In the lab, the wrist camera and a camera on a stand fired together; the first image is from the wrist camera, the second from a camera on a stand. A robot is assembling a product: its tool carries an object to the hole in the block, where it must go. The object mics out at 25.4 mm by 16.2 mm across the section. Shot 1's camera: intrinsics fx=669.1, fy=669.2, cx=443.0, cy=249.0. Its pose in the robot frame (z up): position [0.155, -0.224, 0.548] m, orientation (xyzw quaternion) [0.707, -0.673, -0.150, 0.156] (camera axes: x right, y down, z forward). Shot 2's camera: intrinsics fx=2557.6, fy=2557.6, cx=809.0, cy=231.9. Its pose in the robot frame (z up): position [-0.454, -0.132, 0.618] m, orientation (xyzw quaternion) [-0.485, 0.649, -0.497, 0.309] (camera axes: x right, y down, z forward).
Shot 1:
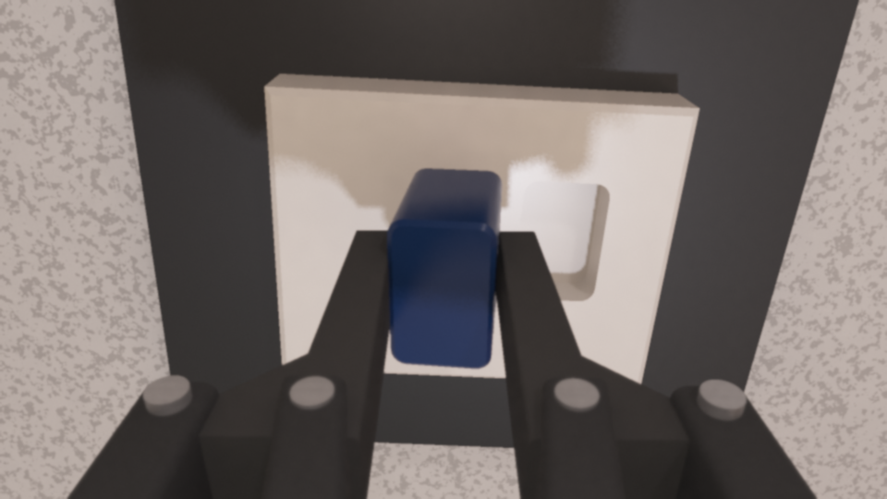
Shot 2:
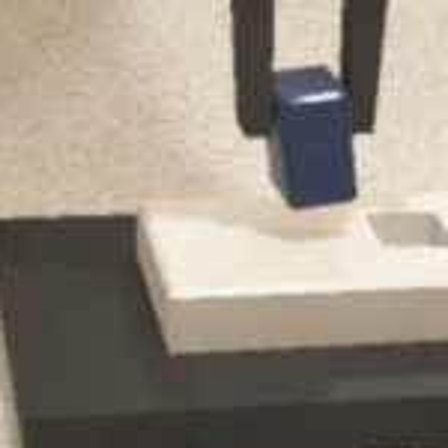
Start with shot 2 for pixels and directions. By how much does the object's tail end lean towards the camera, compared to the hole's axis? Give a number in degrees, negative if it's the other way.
1
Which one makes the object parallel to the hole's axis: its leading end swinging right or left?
left
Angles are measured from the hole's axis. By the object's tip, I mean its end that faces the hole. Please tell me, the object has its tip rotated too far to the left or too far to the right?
Too far to the right.
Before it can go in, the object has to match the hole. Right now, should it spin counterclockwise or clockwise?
clockwise
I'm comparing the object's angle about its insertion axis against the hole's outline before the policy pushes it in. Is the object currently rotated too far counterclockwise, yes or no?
Yes.
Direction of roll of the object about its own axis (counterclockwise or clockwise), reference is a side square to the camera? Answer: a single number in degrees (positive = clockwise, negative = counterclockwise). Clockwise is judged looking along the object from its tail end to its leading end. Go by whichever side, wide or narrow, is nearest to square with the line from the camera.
-10
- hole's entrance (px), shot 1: (560, 243)
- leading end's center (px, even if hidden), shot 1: (456, 233)
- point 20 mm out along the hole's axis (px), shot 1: (578, 291)
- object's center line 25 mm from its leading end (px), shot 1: (441, 296)
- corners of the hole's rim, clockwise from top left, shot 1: (525, 180), (612, 184), (593, 302), (512, 298)
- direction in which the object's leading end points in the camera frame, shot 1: [0.11, -0.41, 0.90]
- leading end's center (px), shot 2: (313, 190)
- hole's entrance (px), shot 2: (410, 229)
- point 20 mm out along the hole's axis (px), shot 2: (412, 147)
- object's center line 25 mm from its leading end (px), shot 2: (303, 85)
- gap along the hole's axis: 9 mm
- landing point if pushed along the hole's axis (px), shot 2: (313, 226)
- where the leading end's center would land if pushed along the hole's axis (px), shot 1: (456, 215)
